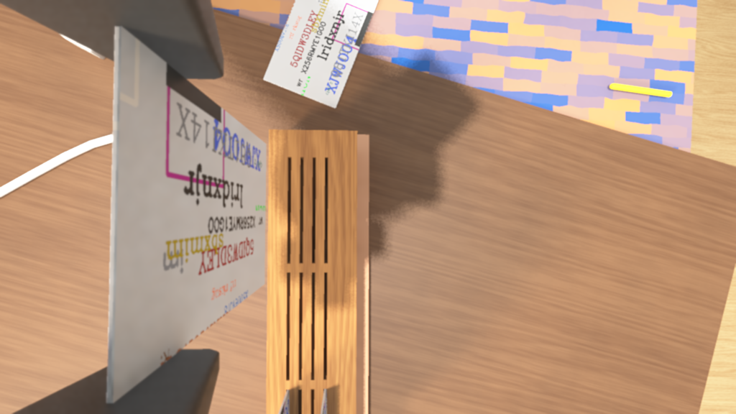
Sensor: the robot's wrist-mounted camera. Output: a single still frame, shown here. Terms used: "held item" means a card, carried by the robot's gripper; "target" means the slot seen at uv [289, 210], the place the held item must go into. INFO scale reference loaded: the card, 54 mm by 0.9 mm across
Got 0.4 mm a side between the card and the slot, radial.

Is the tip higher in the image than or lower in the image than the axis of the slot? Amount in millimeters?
lower, 2 mm
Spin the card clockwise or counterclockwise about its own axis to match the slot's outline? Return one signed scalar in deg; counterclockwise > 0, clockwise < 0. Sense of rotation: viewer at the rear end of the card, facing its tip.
0
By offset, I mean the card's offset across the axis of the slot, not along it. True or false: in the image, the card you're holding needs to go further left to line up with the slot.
False
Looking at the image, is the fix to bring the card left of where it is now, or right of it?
The fix is to bring it right.
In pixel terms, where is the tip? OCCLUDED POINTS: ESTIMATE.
(264, 213)
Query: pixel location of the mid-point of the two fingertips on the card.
(181, 212)
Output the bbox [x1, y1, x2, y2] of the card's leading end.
[262, 147, 266, 280]
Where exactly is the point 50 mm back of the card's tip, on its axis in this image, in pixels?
(213, 213)
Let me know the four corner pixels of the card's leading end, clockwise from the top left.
(264, 147), (266, 147), (264, 280), (262, 280)
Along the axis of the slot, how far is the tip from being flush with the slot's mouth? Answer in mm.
Hard to tell from nearly end-on: probably 39 to 59 mm. A side view would settle it.
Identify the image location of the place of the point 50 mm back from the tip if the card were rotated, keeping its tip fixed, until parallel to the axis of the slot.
(214, 213)
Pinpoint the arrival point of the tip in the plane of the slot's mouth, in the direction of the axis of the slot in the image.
(286, 213)
